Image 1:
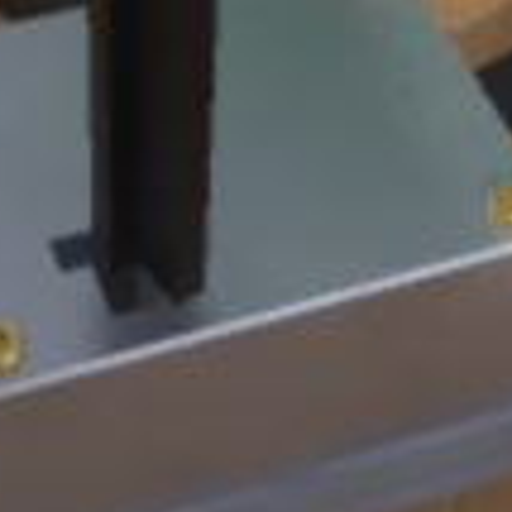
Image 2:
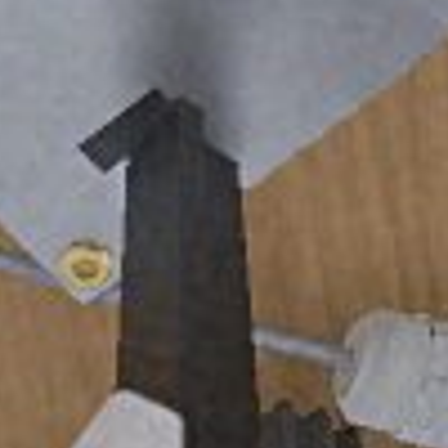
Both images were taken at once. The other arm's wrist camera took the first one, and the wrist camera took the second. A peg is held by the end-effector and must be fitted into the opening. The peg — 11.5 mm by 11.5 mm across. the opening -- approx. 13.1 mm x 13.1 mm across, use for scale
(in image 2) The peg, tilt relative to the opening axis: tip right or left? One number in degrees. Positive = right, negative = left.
0

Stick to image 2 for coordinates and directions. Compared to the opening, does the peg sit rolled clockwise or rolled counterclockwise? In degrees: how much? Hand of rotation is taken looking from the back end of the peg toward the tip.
Counterclockwise, 16 degrees

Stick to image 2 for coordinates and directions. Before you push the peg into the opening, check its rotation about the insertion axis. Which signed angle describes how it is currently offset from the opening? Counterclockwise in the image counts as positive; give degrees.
+16°

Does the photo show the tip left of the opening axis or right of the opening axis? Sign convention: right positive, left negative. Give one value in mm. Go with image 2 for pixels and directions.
5
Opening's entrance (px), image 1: x=118, y=267
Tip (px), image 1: x=161, y=266
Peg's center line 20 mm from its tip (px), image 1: x=163, y=149
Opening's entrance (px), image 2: x=150, y=152
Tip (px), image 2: x=190, y=152
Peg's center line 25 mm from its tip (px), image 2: x=193, y=254
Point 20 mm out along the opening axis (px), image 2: x=148, y=231
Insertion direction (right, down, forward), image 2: [-0.01, -0.26, 0.96]
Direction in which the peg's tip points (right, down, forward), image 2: [-0.01, -0.26, 0.96]
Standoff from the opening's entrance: 2 mm
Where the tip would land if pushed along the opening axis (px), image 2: x=190, y=146
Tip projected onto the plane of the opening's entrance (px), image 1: x=161, y=274

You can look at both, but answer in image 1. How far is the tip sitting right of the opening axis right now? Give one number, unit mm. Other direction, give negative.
5

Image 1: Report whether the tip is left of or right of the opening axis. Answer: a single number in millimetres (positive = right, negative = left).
5
